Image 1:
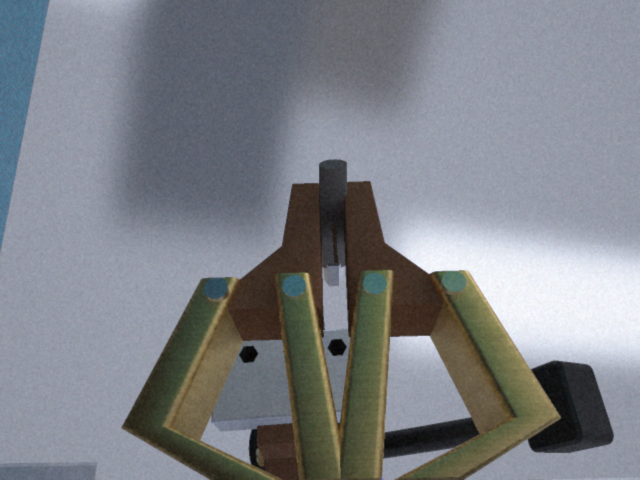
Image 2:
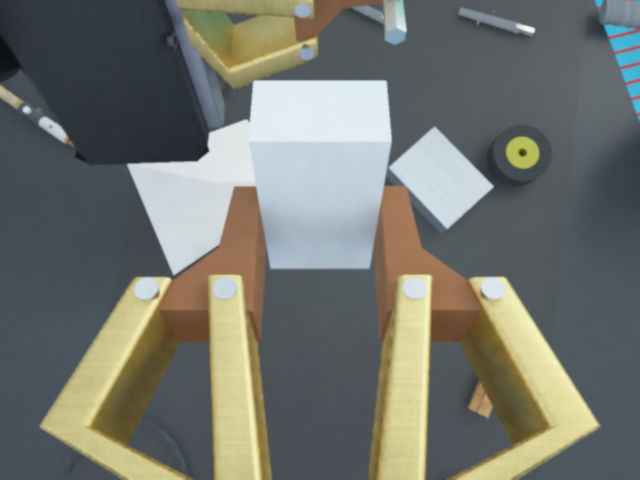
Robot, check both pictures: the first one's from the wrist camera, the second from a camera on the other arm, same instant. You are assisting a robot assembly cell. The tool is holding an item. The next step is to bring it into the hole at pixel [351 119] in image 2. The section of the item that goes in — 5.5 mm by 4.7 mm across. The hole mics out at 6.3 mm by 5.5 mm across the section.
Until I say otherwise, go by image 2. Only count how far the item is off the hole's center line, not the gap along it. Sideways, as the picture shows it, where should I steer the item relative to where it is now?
Further left
